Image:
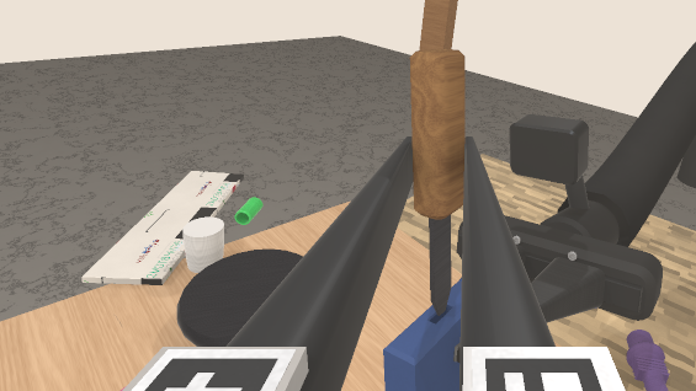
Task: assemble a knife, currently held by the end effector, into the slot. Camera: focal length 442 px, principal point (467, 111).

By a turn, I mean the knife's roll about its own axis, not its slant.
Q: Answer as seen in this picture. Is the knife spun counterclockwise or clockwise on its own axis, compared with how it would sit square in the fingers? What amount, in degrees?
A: Clockwise, 31.8 deg
